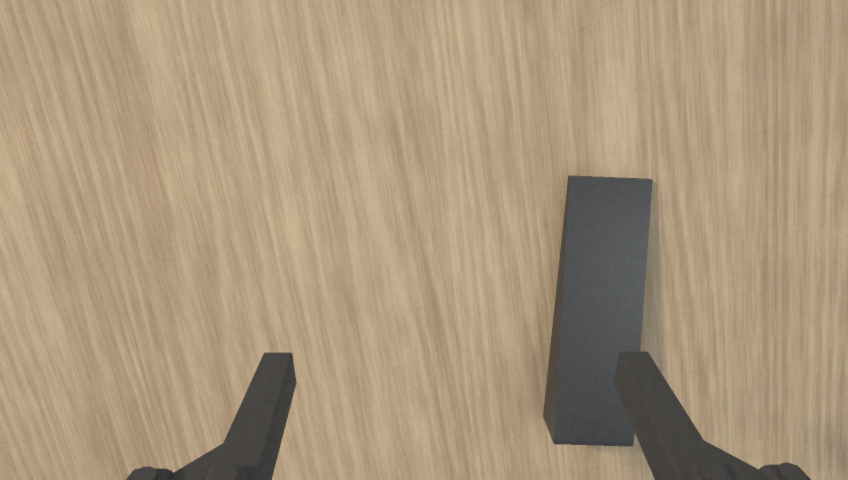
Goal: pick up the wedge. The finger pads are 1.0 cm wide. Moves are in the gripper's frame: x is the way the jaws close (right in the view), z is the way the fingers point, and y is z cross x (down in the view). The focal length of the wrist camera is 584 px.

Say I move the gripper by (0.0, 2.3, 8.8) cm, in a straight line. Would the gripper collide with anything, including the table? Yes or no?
No
